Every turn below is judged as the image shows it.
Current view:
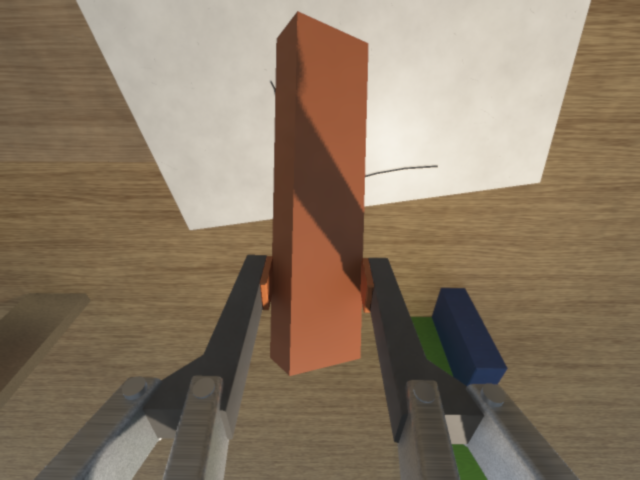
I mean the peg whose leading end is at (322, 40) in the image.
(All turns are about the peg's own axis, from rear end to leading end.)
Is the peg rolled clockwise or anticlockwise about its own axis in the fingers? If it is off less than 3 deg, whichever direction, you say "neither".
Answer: Clockwise
